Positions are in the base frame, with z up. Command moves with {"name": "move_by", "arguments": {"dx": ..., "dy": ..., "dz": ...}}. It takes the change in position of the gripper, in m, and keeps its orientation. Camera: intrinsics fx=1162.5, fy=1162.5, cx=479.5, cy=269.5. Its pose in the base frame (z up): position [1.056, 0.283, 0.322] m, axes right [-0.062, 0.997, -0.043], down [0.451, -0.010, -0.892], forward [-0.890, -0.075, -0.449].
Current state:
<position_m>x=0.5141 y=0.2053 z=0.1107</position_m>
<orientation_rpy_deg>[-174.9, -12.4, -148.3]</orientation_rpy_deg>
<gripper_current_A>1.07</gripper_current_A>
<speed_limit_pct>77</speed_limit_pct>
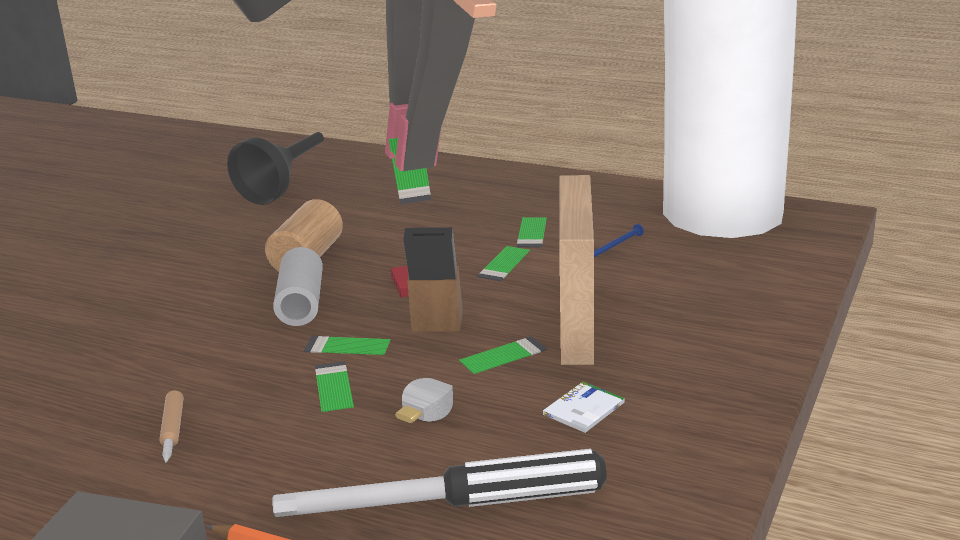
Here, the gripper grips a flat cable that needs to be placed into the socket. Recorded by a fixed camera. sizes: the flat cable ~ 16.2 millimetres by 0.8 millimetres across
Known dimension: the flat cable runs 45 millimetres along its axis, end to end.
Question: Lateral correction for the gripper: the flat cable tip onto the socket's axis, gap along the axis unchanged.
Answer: {"name": "move_by", "arguments": {"dx": 0.0024, "dy": 0.0046, "dz": -0.0008}}
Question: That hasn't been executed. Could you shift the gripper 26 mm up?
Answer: {"name": "move_by", "arguments": {"dx": 0.0000, "dy": 0.0000, "dz": 0.0260}}
